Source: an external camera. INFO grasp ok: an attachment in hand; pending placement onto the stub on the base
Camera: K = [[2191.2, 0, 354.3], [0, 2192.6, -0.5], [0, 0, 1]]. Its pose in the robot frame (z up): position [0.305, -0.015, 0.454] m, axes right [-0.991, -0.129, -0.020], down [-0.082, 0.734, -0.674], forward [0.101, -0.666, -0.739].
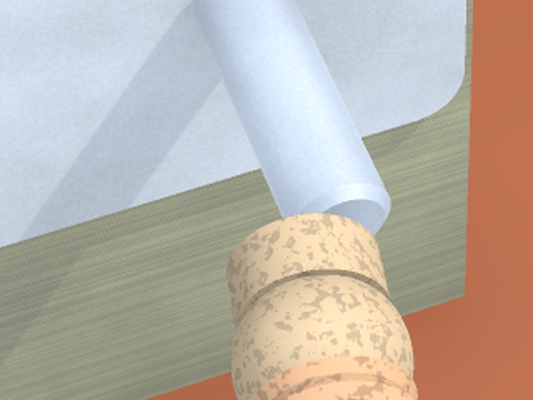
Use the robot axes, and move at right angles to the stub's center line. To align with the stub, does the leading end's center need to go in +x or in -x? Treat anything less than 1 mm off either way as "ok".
-x
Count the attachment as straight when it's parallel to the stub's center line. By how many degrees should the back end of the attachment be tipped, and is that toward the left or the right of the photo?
10°, toward the right.
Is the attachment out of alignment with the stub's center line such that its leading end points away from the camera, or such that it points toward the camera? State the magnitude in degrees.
away, 5°
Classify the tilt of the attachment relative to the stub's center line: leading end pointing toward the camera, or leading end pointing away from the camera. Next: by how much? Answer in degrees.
away, 5°
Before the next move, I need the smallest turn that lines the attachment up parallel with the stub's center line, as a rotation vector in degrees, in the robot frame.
[-3, -1, 11]
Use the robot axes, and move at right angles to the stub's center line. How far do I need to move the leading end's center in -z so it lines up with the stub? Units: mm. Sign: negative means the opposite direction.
1
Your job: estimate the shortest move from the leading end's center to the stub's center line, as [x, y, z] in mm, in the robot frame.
[-8.7, -4.6, -0.5]
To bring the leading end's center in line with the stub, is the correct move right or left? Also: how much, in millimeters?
right, 9 mm
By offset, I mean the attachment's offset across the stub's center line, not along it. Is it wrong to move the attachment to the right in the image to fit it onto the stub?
No
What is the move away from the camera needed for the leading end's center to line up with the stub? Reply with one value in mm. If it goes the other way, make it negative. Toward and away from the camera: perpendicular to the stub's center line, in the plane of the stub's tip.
3
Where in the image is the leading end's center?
(302, 263)
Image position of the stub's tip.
(345, 227)
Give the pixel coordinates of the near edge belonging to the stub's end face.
(335, 205)
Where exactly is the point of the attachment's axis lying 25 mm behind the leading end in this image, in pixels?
(325, 377)
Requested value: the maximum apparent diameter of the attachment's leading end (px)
154 px
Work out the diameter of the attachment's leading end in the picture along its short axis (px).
95 px
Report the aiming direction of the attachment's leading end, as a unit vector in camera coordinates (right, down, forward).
[-0.17, -0.69, 0.70]
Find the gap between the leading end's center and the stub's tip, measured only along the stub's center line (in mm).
5 mm
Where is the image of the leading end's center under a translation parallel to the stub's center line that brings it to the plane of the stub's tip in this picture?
(293, 241)
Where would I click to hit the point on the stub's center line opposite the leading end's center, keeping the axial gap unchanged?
(354, 248)
